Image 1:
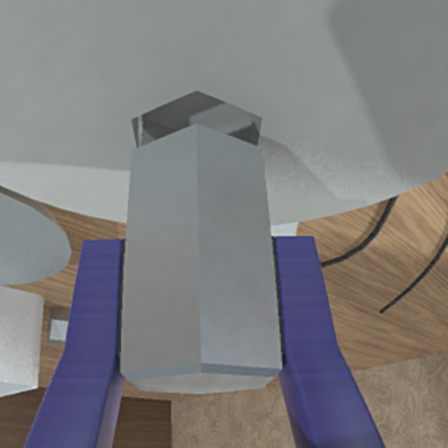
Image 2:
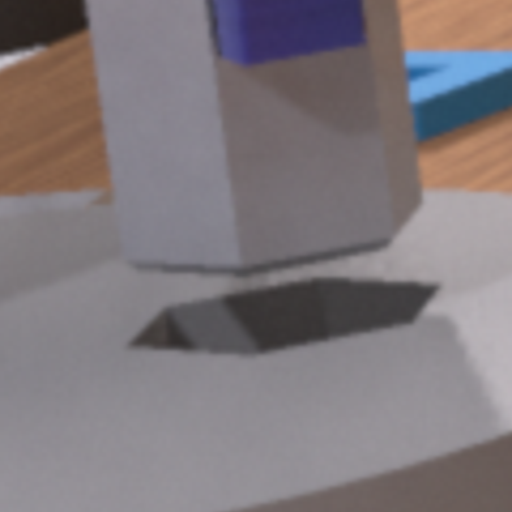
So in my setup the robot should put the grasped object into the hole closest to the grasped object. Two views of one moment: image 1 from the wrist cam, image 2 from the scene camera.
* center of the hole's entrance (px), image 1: [197, 141]
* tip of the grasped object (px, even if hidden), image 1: [197, 165]
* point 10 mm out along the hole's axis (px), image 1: [197, 178]
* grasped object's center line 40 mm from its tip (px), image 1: [200, 355]
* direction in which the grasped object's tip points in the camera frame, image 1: [-0.03, -0.94, 0.34]
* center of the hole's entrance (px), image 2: [285, 315]
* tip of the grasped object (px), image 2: [276, 243]
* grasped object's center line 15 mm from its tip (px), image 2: [255, 84]
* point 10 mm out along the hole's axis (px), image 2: [271, 209]
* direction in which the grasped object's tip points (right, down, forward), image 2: [0.13, 0.97, 0.22]
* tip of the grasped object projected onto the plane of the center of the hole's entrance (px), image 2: [285, 315]
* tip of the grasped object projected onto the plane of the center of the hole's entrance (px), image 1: [197, 141]
